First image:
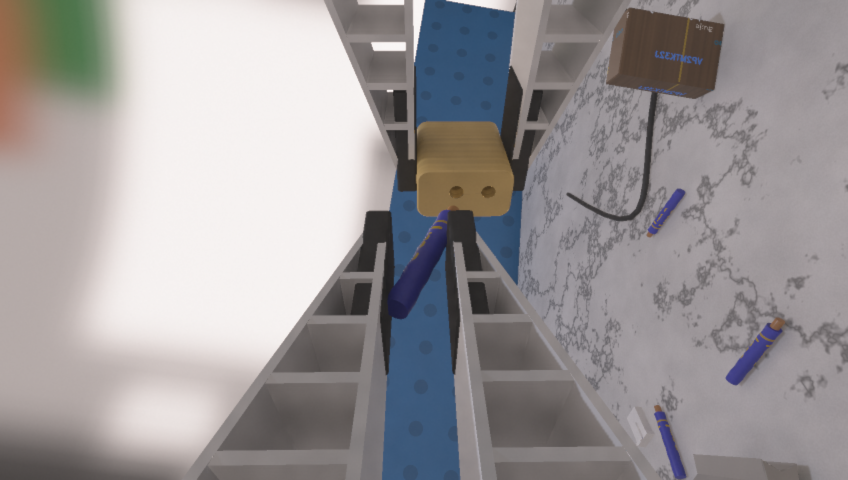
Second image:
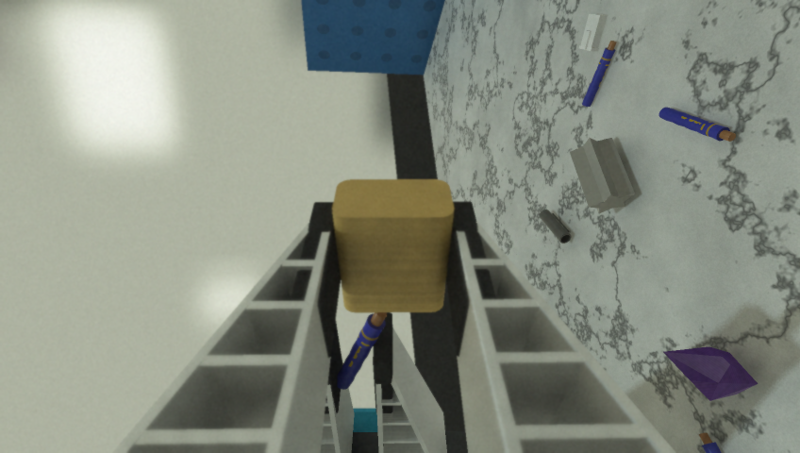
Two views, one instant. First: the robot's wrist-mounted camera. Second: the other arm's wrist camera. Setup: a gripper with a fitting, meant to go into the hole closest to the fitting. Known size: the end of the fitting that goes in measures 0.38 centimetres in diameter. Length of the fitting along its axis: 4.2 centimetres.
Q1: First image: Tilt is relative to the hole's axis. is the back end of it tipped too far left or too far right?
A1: left

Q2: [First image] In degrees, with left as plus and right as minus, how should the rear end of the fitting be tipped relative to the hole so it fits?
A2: -21.1°

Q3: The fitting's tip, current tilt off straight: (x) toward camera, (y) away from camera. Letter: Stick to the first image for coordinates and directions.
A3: y

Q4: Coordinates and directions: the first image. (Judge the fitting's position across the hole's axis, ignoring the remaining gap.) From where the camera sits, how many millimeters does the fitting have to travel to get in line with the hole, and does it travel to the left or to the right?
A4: 1 mm, to the right

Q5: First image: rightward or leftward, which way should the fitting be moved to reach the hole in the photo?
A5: rightward

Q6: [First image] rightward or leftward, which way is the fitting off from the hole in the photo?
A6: leftward
